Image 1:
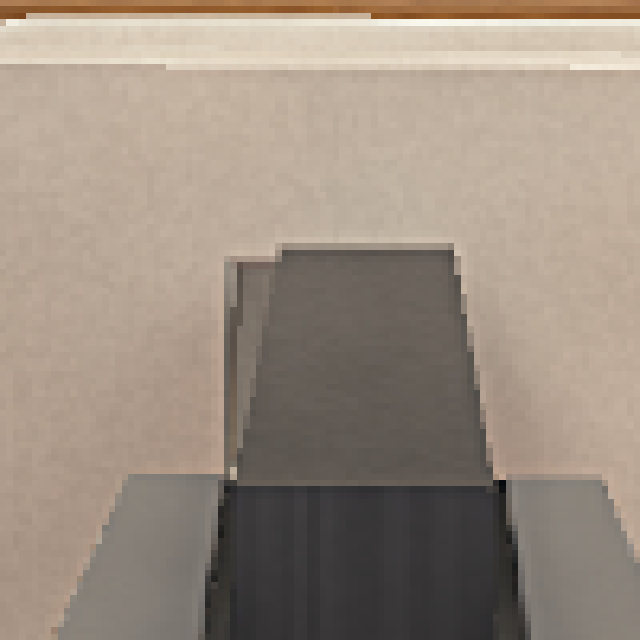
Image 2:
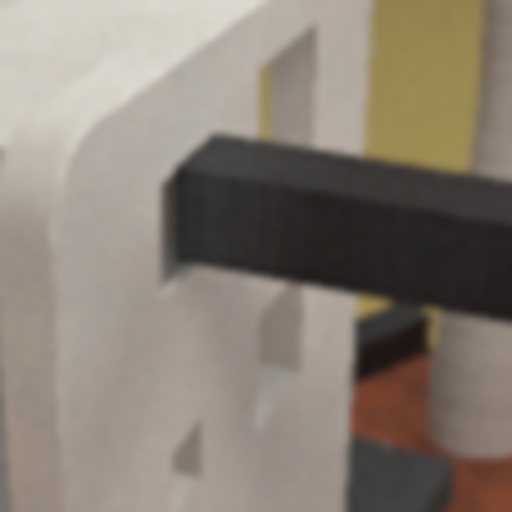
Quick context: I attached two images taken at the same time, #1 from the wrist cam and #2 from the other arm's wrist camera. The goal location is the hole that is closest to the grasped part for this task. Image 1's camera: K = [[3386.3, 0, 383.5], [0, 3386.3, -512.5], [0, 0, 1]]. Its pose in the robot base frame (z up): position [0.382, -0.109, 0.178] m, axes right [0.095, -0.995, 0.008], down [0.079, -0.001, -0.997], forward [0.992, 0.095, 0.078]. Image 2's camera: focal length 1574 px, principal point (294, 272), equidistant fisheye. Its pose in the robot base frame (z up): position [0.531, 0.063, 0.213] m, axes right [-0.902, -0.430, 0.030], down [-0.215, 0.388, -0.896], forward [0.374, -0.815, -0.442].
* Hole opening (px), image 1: (334, 370)
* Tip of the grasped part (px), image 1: (366, 336)
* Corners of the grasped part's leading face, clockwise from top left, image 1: (279, 246), (454, 248), (453, 426), (277, 425)
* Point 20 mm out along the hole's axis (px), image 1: (330, 429)
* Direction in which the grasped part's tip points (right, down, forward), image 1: [0.00, 0.08, 1.00]
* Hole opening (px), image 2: (186, 220)
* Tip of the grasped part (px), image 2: (194, 195)
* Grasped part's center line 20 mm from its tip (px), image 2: (356, 223)
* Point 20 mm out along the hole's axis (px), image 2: (348, 249)
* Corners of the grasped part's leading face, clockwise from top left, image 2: (174, 166), (214, 132), (213, 222), (174, 261)
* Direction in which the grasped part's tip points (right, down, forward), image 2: [-0.94, -0.18, 0.29]
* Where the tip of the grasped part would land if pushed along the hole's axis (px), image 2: (193, 195)
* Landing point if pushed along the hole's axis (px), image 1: (366, 336)
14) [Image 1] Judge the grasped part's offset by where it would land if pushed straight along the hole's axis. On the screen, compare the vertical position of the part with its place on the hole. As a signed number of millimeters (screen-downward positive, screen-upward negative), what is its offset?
-2.3 mm
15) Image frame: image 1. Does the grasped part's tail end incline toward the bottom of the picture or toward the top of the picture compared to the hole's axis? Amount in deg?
0.0 deg
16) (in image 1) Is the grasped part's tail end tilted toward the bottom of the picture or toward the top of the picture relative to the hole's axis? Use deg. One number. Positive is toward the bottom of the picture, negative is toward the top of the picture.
0.0
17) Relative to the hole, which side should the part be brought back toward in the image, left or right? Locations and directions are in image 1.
Left
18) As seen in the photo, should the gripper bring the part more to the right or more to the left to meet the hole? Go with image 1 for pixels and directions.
It should bring it more to the left.
